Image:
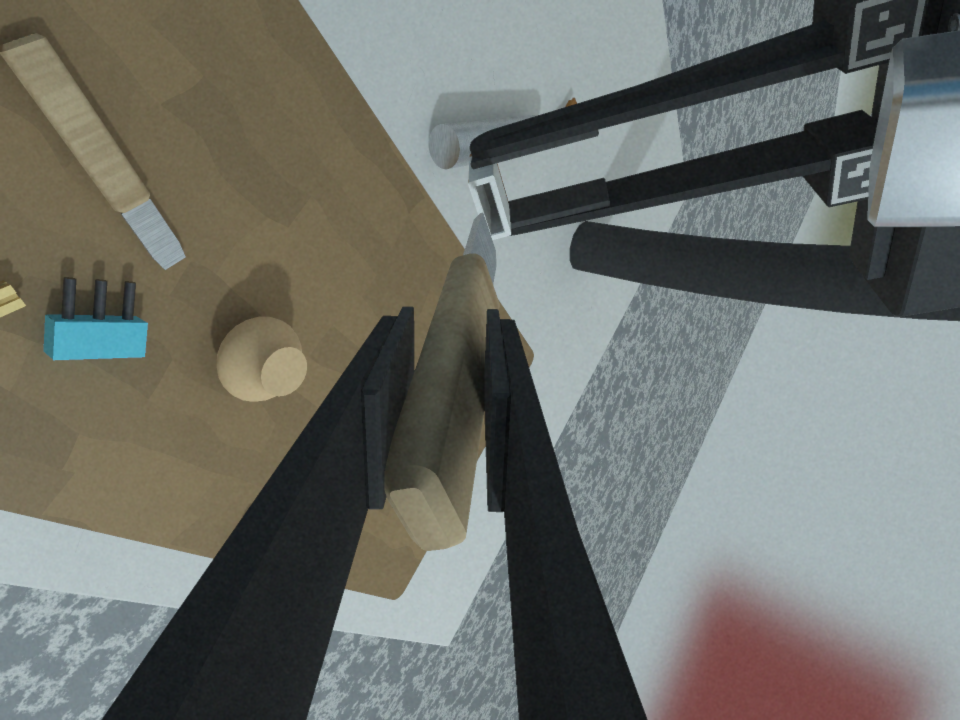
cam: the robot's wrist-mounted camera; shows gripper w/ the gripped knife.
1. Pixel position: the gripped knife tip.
[488, 232]

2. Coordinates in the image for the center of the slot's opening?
[490, 209]

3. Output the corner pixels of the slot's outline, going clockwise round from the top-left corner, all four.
[475, 186], [489, 182], [504, 231], [491, 235]

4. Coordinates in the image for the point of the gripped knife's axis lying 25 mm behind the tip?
[479, 269]

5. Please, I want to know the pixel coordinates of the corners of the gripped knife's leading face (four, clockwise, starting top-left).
[479, 213], [483, 212], [495, 250], [492, 251]

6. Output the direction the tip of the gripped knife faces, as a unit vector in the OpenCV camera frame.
[0.10, -0.57, 0.82]

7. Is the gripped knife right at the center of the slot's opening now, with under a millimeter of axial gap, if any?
No

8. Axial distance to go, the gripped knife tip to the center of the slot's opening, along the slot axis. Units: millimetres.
17.1 mm

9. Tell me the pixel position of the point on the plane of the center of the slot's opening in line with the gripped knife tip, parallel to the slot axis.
[487, 205]

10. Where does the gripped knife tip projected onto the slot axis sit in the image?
[490, 236]

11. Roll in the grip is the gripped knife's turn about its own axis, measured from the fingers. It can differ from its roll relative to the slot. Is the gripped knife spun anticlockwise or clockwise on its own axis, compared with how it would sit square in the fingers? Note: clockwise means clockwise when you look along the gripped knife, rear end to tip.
Anticlockwise

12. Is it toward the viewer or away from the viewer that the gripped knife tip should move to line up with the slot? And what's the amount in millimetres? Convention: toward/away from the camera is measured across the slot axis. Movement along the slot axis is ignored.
1.5 mm away

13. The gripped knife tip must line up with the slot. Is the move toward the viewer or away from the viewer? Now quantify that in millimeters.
1.5 mm away

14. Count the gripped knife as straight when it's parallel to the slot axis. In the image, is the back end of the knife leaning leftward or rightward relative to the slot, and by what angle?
Leftward, 5°

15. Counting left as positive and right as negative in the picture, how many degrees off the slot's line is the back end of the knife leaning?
5°

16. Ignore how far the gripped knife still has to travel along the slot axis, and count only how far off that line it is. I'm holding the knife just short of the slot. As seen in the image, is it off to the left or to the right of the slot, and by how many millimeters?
To the left, 0.8 mm

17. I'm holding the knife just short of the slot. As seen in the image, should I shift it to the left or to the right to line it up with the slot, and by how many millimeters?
To the right, 0.8 mm

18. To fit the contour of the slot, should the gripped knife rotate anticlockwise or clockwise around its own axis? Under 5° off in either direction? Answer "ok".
ok

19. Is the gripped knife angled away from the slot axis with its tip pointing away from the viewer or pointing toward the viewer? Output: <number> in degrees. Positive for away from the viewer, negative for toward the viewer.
7

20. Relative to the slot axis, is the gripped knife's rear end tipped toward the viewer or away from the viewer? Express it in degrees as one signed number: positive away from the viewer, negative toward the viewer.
-7
